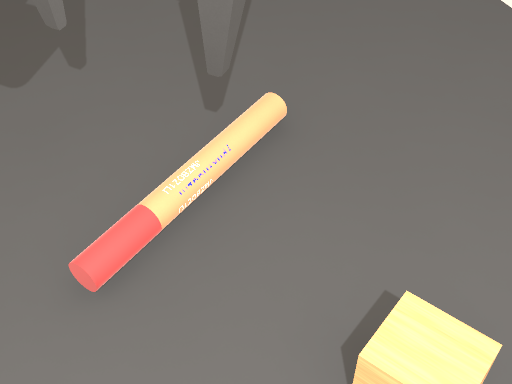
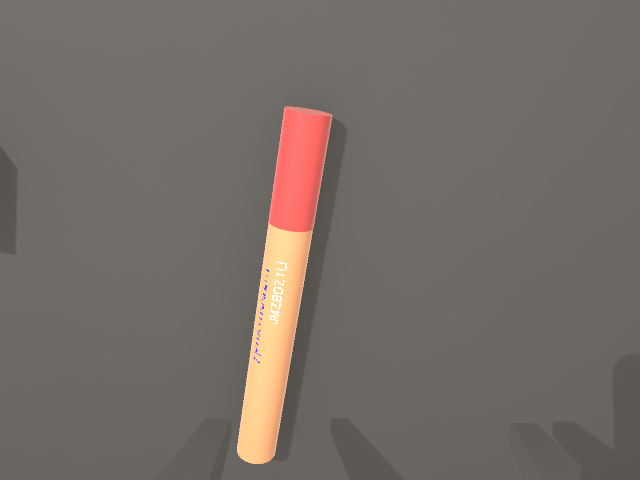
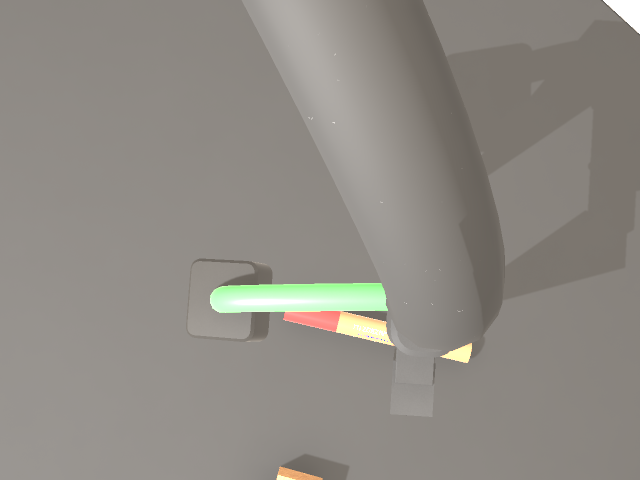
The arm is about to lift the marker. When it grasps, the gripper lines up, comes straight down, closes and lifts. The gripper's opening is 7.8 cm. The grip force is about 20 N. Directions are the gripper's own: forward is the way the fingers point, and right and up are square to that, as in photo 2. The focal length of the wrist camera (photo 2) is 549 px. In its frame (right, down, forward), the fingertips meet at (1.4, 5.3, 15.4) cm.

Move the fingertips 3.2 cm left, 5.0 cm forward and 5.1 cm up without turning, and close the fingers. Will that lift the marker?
No

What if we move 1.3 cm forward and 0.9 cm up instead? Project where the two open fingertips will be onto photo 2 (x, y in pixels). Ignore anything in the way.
(237, 371) and (499, 374)
